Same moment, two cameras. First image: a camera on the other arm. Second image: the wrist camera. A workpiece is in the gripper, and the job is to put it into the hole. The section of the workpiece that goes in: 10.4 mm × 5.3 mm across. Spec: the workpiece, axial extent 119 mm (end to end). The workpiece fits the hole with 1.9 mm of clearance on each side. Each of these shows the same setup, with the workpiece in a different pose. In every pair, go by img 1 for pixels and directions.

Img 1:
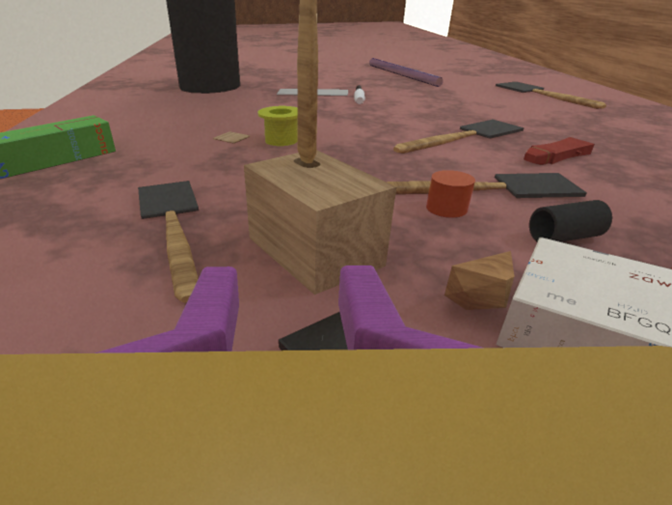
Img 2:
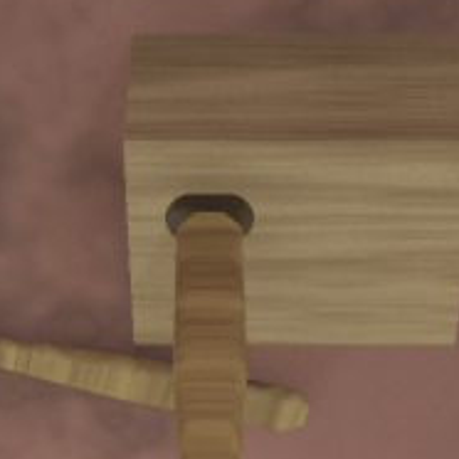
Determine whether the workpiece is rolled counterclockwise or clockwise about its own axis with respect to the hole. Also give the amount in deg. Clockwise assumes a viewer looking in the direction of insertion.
0 deg

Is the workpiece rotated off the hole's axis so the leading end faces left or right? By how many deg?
0 deg
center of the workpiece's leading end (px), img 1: (306, 161)
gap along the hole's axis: 1 mm

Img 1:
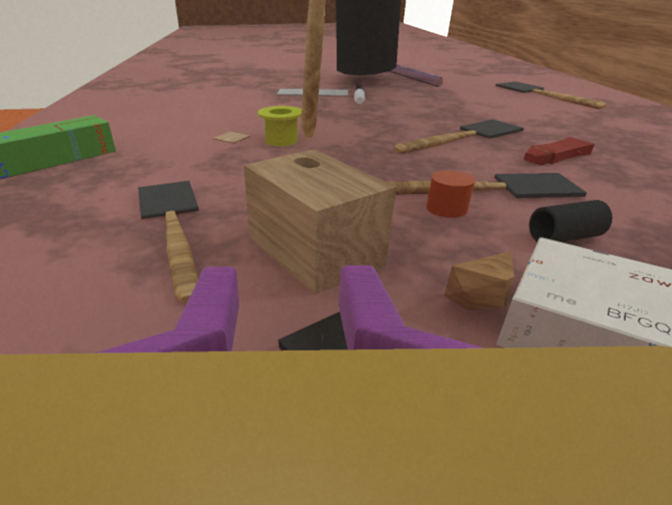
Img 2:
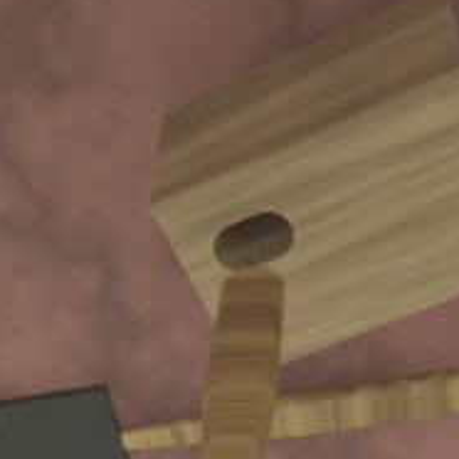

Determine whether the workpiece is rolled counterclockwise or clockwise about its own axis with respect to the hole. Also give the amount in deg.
21 deg clockwise

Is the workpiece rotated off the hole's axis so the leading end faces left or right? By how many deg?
4 deg left
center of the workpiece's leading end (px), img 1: (307, 135)
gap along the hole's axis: 12 mm
